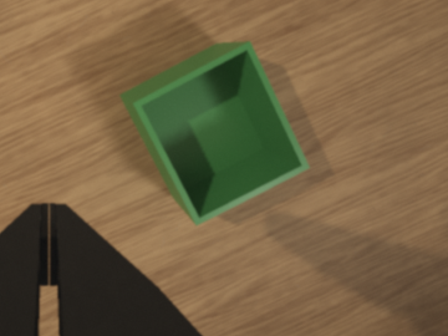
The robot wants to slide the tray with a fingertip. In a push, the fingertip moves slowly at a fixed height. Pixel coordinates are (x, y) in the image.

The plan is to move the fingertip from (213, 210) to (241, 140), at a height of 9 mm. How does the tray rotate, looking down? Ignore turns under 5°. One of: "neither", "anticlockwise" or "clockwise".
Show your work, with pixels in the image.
In the image, it goes mostly up.
The center of mass is at (204, 127). Projected to the push's height, it's at (198, 124).
The push's line passes right of the center of mass.
Pushing up, right of the center of mass, turns it counterclockwise.
Answer: anticlockwise
